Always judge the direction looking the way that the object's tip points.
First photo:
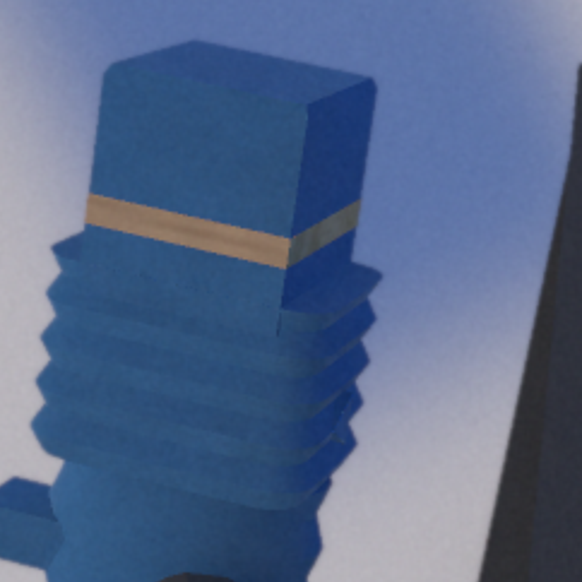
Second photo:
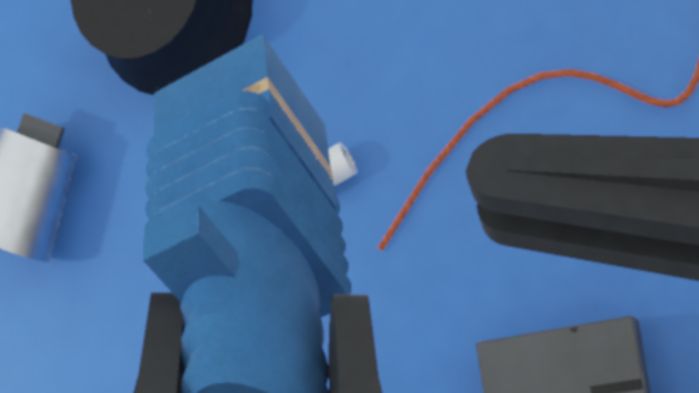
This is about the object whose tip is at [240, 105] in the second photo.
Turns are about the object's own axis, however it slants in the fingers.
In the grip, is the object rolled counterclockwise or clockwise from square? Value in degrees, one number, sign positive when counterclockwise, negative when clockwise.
31
